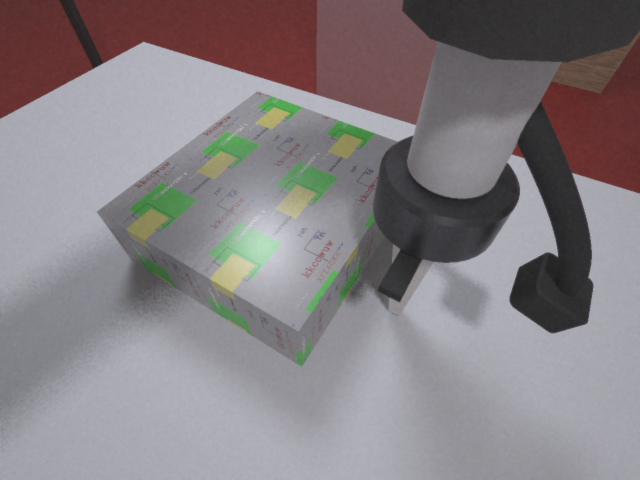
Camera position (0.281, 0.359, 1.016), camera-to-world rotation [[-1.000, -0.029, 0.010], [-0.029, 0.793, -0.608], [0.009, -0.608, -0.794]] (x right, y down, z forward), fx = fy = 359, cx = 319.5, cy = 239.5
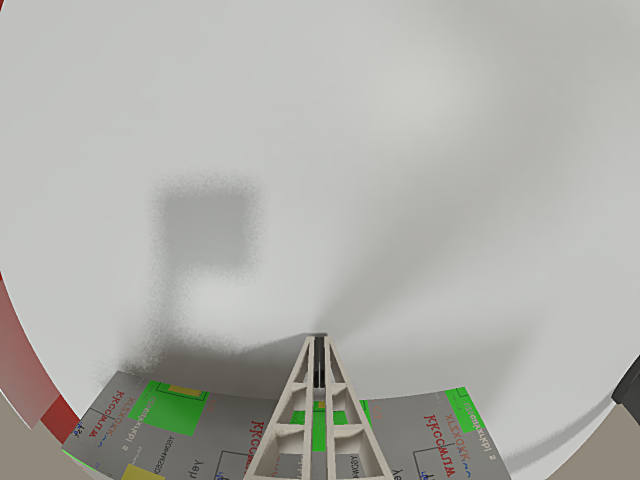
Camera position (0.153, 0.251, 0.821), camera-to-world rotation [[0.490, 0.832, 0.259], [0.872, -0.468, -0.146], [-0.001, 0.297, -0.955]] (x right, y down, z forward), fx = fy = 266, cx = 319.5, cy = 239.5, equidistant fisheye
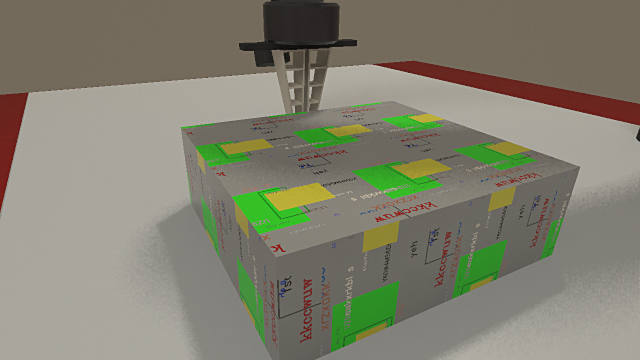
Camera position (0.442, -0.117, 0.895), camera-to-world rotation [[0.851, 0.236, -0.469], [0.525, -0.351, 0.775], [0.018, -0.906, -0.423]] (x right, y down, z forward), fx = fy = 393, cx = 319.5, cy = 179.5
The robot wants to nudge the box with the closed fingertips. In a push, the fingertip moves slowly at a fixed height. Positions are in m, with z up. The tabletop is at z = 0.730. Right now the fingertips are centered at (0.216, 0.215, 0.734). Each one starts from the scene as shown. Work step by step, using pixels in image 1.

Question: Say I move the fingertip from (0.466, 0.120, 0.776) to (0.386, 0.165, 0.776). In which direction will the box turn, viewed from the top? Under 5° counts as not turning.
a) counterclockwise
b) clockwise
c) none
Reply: Center of mass: (275, 205)
Path: (127, 187) to (201, 227)
Looking along the push, its line passes 0.063 m right of the center of mass.
Pushing on the right turns it counterclockwise.
Answer: a

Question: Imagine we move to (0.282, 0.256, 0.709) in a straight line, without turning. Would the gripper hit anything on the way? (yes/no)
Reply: Path of the gripper's tip: (396, 308) to (317, 362)
Height above the table: 0.004 m to -0.021 m
After 0.013 m, a finger hits the table at (387, 321).
Answer: yes
